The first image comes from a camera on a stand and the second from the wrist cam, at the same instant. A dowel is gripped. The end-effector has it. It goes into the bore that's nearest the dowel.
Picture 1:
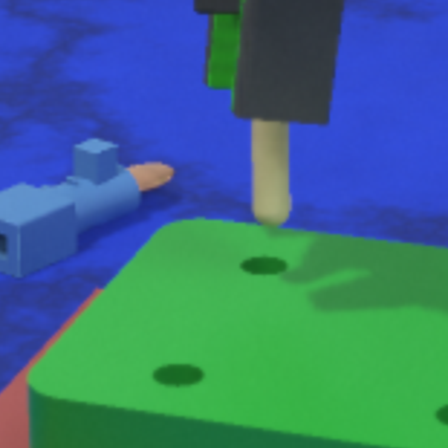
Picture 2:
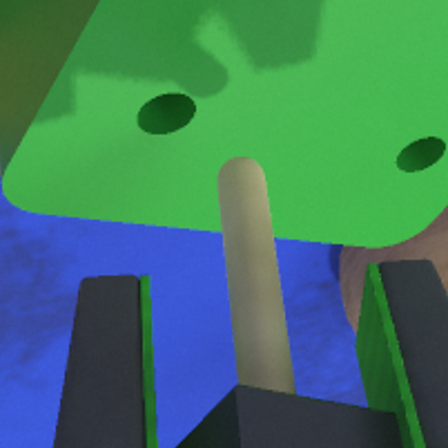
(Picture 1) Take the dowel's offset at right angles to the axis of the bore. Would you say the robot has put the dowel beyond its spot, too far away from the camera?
No
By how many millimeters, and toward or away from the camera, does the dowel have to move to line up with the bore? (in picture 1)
5.4 mm away from the camera.
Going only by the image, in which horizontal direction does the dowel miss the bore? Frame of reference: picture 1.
Rightward
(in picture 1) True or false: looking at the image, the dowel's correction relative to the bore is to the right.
False
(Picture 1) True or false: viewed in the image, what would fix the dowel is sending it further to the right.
False
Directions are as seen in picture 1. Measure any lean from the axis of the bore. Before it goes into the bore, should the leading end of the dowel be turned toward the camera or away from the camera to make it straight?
away
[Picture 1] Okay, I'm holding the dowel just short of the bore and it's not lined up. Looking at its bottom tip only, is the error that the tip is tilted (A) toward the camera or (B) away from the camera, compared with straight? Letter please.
A
